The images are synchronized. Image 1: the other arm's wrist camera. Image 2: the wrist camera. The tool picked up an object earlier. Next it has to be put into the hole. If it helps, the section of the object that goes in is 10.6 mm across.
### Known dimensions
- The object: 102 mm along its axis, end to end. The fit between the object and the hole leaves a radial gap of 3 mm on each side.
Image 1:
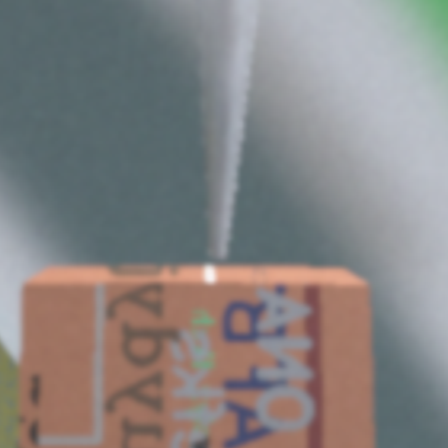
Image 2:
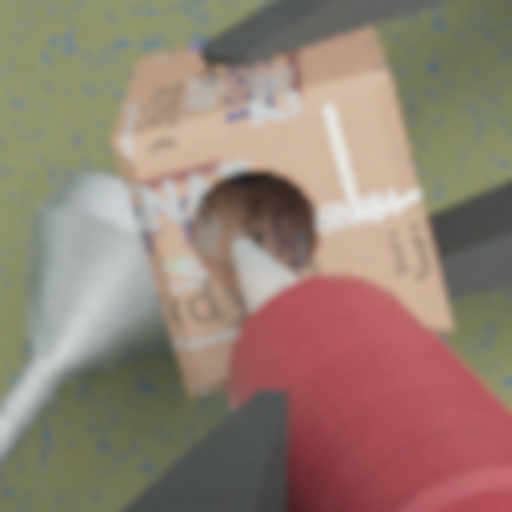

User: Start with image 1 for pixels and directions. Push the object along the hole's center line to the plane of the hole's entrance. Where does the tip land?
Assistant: (217, 312)

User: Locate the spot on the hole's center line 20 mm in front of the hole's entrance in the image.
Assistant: (211, 159)

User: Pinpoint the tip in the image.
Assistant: (217, 257)

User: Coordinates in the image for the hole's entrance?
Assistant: (213, 308)

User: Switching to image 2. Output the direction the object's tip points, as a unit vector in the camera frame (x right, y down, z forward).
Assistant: [-0.24, -0.29, 0.93]

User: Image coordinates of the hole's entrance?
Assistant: (255, 231)

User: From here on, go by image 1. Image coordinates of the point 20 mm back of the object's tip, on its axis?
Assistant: (223, 105)

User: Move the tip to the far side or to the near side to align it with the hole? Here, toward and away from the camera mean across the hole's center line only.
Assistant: Near side

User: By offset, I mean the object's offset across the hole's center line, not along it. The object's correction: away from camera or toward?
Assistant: Toward the camera.

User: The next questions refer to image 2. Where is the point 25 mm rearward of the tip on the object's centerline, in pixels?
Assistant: (277, 300)

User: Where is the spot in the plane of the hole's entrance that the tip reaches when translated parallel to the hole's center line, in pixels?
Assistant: (241, 230)

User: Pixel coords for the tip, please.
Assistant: (240, 248)

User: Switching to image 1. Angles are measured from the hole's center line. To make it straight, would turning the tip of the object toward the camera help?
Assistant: Yes

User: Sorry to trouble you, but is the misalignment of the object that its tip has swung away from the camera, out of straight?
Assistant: Yes

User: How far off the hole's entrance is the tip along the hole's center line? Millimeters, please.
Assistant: 7.1 mm

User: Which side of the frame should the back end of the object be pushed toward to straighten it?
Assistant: Left

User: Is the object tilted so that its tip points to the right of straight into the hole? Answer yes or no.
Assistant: no

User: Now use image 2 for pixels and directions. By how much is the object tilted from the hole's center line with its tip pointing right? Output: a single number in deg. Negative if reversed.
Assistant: -9.6
